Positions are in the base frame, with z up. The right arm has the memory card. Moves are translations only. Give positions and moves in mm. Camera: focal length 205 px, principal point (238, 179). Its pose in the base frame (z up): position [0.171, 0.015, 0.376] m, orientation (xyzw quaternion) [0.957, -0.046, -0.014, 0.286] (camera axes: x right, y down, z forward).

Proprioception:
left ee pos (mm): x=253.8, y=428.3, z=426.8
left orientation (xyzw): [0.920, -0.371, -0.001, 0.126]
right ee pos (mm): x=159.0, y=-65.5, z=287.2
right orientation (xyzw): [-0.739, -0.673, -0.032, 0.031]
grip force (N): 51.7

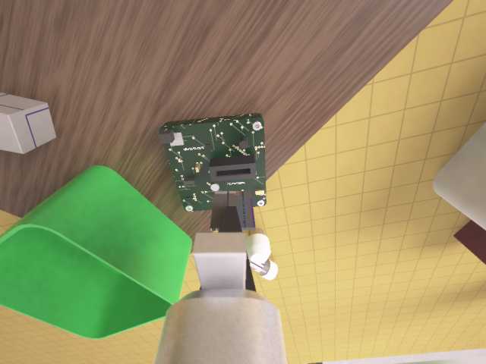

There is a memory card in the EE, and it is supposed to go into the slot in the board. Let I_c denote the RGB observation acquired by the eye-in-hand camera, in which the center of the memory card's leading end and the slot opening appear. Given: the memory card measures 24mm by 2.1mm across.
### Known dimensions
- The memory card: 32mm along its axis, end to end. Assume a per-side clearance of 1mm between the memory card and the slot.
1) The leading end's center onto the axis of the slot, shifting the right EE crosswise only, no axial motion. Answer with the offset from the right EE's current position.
x=-0.6, y=-0.7, z=0.0

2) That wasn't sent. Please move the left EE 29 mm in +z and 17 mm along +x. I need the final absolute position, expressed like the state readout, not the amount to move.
x=270.8, y=428.3, z=455.8
